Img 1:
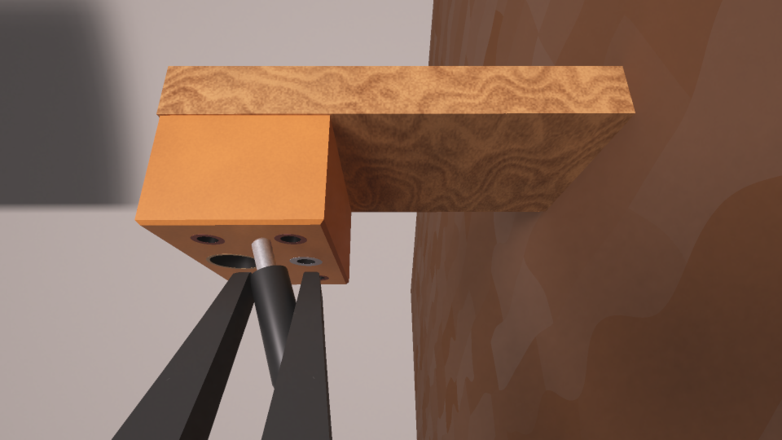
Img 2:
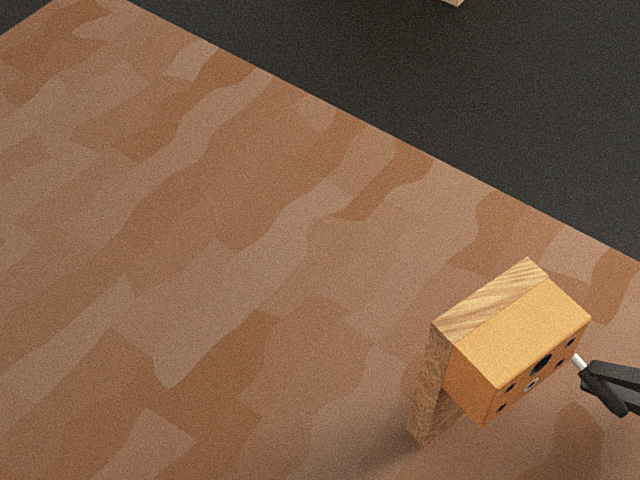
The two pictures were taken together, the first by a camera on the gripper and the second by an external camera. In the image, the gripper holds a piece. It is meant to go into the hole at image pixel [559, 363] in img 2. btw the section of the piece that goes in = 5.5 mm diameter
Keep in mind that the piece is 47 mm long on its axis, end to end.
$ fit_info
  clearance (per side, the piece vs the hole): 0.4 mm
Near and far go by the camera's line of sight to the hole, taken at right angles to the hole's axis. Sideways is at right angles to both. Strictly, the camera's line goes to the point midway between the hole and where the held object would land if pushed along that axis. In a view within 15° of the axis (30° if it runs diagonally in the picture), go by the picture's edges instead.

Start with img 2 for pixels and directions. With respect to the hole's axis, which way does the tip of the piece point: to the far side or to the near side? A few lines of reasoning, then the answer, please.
If it were straight, the piece would be seen about 79° from end-on
It's seen about 99° from end-on
Its tail end leans 99 - 79 = 20° to the far side, so its tip points to the near side
So: Near side
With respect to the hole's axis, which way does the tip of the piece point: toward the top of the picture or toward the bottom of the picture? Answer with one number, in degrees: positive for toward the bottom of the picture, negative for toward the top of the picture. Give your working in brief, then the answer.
Tip at (571, 355)
30 mm back along its center line: (605, 393)
If it were straight, that would be at (609, 390)
The difference has a component of 4.3 px toward the bottom of the picture
At about 1.66 px/mm, that's 4.3 / 1.66 = 2.6 mm
Its tail end leans asin(2.6 / 30) = 5° that way, so its tip points toward the top of the picture
So: -5
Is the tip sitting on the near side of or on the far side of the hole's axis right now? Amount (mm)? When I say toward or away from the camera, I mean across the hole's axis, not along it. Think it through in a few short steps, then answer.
Img 2: tip at (571, 355), hole at (559, 363)
Img 1: tip at (260, 241), hole at (290, 239)
Let g be the gap along the axis, d the offset away from img 2's camera, and s the offset downward in img 2
s ≈ -8.6 mm
In img 2 it looks 1.7 mm out along the axis: 0.98 g + 0.19 d = 1.7
In img 1 it looks -8.5 mm across the axis (right is positive): 0.7 d + 0.72 s = -8.5
Solving: g = 2.4 mm, d = -3.3 mm
So: Near side, 3.3 mm
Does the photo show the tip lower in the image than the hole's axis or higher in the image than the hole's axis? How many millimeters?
Higher, 8.6 mm
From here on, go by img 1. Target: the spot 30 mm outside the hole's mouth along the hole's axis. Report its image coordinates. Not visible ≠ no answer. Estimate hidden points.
(281, 340)
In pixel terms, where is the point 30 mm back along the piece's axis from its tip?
(284, 339)
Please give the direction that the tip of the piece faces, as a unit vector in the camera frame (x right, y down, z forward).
[-0.35, -0.82, 0.45]
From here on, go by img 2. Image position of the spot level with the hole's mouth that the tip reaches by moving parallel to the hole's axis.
(568, 352)
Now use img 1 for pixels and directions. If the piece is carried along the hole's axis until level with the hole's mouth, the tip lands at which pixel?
(261, 233)
